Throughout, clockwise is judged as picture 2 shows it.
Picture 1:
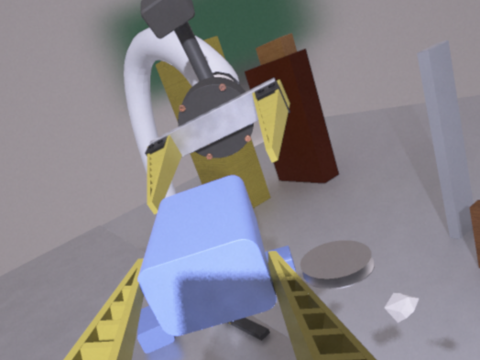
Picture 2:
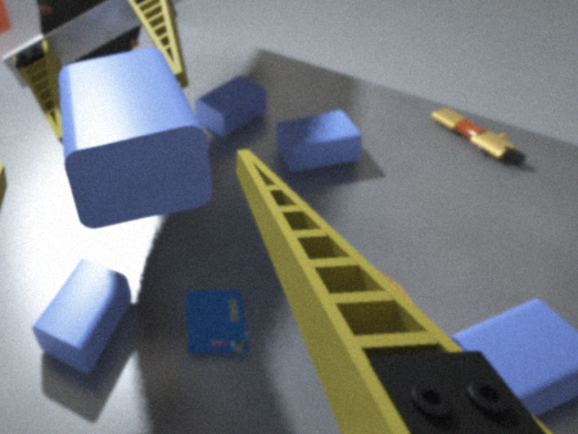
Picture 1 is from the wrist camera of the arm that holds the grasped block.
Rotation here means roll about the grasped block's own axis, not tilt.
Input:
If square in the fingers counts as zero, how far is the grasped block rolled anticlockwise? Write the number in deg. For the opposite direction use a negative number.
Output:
-18
